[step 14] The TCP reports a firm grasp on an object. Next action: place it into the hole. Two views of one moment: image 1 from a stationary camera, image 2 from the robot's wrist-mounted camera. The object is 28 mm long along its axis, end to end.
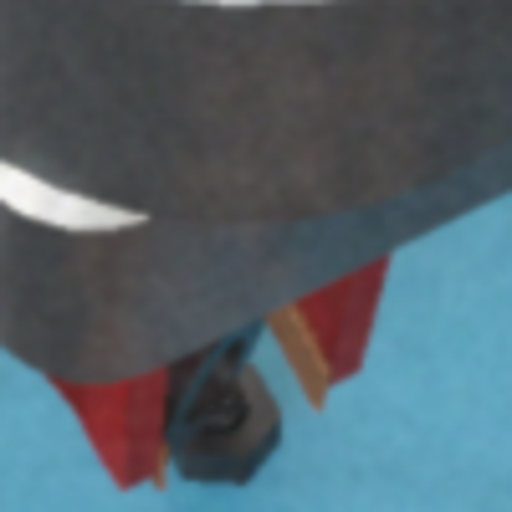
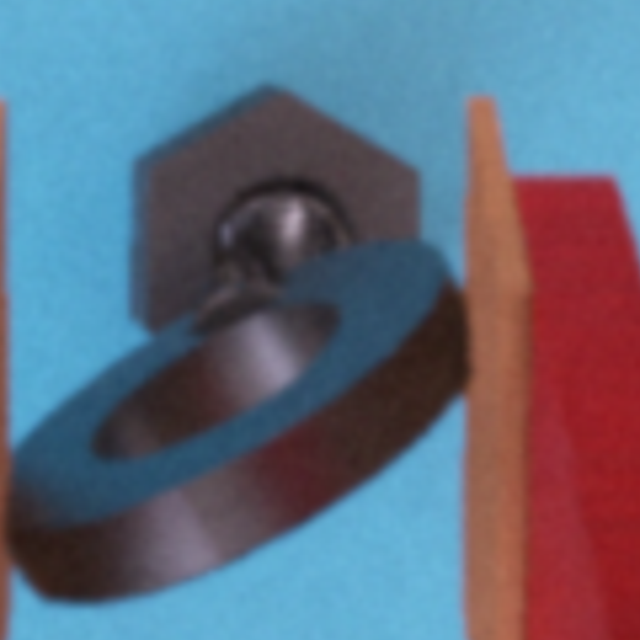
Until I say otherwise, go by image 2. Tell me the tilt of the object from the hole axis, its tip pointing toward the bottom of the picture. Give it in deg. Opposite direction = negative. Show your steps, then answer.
Tip at (287, 256)
20 mm back along its center line: (230, 439)
If it were straight, that would be at (367, 301)
The difference has a component of 139.6 px toward the bottom of the picture
At about 26.24 px/mm, that's 139.6 / 26.24 = 5.3 mm
Its tail end leans asin(5.3 / 20) = 15° that way, so its tip points toward the top of the picture
Final answer: -15
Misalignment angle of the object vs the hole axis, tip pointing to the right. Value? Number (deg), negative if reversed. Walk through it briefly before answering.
Tip at (287, 256)
20 mm back along its center line: (230, 439)
If it were straight, that would be at (367, 301)
The difference has a component of 131.4 px to the left
At about 25.36 px/mm, that's 131.4 / 25.36 = 5.2 mm
Its tail end leans asin(5.2 / 20) = 15° that way, so its tip points to the right
Final answer: +15
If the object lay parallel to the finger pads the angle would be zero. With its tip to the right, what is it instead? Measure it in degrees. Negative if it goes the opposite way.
+7
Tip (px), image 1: (219, 403)
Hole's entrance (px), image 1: (219, 408)
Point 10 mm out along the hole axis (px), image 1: (220, 360)
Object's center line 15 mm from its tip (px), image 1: (204, 376)
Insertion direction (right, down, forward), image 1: [0.04, 0.53, 0.85]
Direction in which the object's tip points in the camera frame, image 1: [0.16, 0.19, 0.97]
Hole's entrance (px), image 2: (284, 251)
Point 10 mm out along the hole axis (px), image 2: (322, 271)
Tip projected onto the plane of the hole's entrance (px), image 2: (282, 253)
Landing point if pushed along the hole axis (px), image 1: (219, 409)
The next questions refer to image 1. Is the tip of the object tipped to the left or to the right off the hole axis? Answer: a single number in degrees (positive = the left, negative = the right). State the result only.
-6
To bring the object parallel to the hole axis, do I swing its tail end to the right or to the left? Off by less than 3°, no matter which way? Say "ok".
Right
